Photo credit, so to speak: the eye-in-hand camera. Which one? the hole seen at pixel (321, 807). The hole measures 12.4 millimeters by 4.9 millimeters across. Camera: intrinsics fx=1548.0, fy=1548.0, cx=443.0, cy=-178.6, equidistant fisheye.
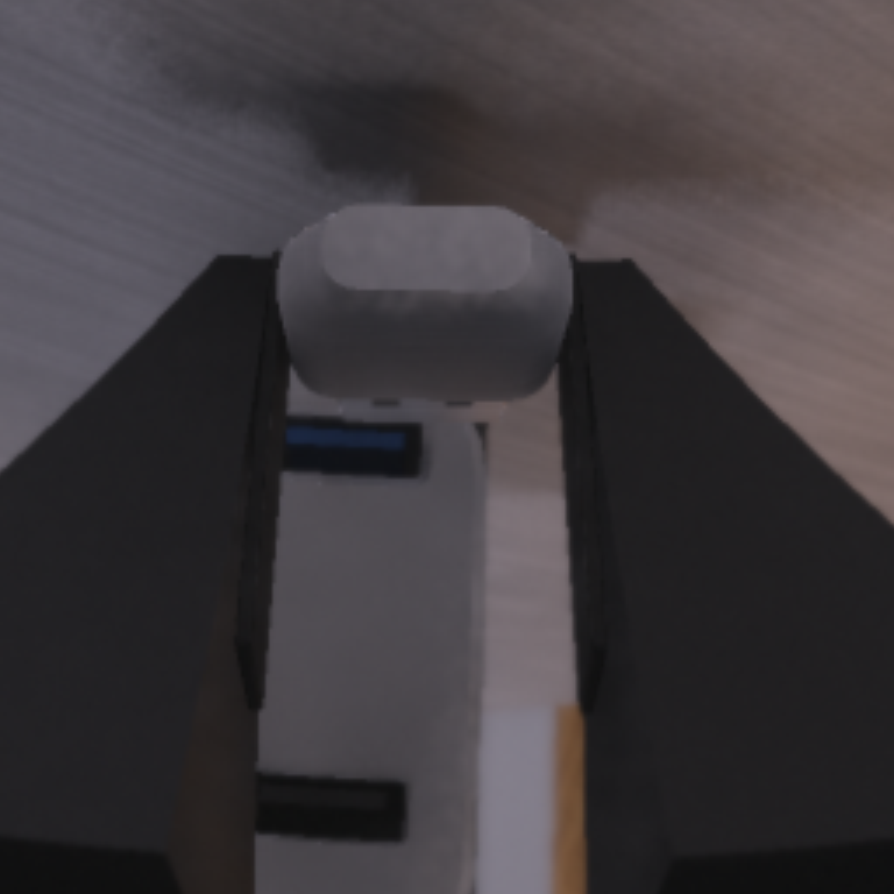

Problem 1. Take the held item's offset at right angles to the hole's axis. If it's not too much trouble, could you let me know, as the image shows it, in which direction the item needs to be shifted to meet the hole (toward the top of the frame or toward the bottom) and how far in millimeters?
Toward the bottom of the frame, 31.3 mm
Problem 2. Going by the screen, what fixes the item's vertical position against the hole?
Bring it lower
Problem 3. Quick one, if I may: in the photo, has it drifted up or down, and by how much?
Up, 31.3 mm
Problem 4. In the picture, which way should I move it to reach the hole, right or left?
left
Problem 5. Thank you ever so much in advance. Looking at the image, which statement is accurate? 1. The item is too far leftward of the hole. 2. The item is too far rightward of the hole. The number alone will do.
2
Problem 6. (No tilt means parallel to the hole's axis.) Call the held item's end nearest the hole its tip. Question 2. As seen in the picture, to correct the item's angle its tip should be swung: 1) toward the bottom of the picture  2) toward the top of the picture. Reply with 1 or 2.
1
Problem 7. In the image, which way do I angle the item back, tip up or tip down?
Tip down
